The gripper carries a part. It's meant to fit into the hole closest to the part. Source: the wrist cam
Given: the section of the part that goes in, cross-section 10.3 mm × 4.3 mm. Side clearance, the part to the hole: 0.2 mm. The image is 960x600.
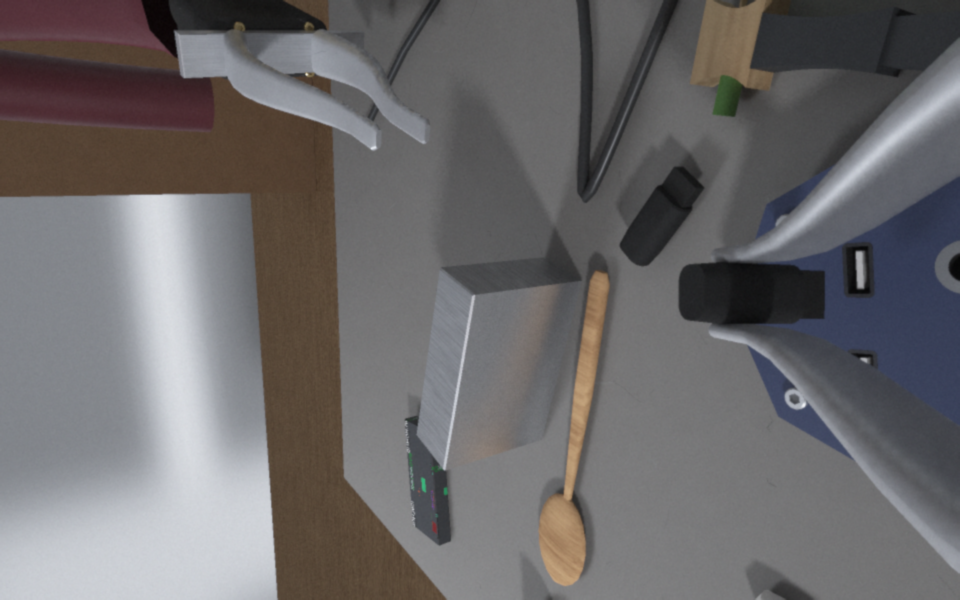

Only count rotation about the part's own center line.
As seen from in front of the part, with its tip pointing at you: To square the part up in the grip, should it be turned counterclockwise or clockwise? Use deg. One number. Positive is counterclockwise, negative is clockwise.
+2
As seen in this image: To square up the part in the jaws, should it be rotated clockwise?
yes
